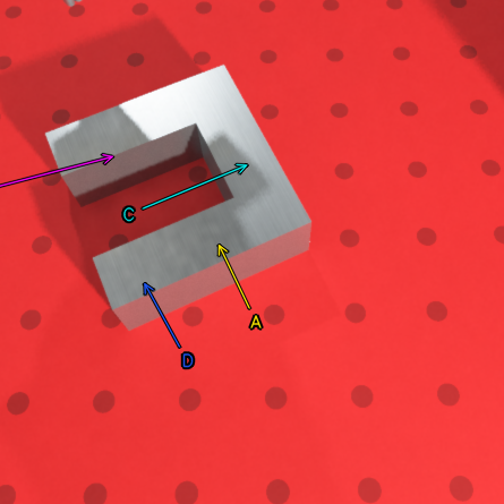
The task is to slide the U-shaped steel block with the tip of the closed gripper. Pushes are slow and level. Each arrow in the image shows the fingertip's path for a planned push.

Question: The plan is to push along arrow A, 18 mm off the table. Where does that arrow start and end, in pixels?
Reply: From (249, 308) to (219, 245)

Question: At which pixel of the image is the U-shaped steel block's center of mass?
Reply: (190, 187)

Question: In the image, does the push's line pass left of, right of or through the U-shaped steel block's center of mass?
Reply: Through it

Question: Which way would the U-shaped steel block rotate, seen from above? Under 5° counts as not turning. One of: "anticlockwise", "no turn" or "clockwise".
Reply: no turn
